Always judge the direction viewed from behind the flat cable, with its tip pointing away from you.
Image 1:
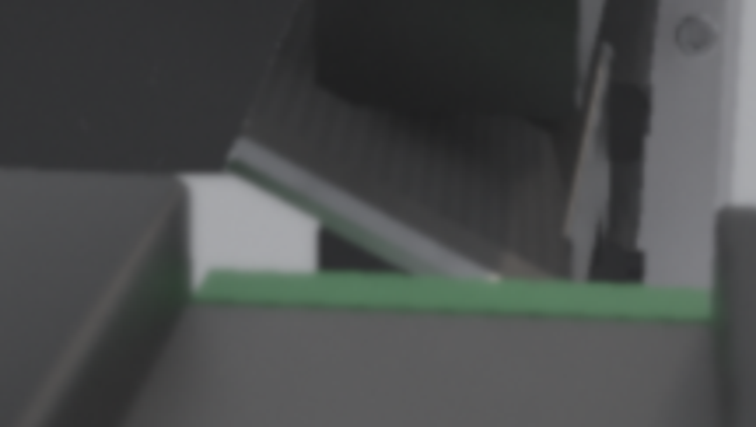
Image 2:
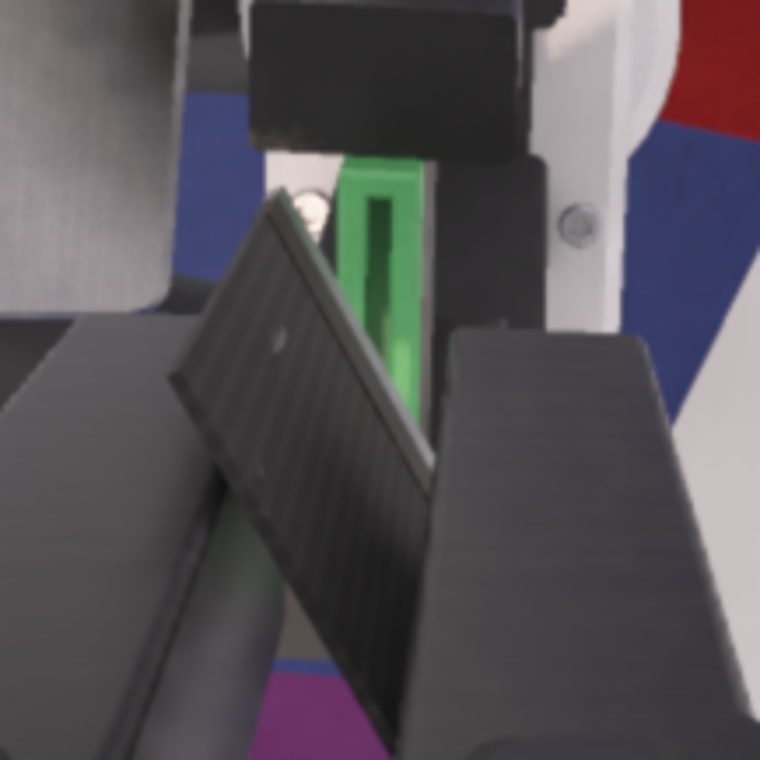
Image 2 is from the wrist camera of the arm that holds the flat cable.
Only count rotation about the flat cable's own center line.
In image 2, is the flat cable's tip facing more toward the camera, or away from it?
away
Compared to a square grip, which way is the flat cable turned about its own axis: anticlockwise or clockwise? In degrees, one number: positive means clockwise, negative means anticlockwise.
-29
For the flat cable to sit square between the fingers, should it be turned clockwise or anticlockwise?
clockwise
